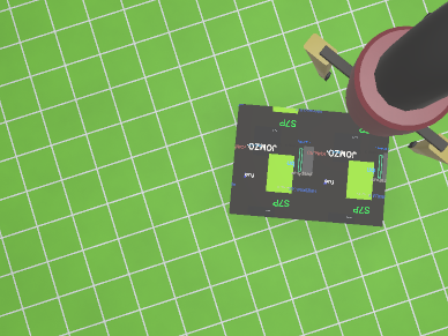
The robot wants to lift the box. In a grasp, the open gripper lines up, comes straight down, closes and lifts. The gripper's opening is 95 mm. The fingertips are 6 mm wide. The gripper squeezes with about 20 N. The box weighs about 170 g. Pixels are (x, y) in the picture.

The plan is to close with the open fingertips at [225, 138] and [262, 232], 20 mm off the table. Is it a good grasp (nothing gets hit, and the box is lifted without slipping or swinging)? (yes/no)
no
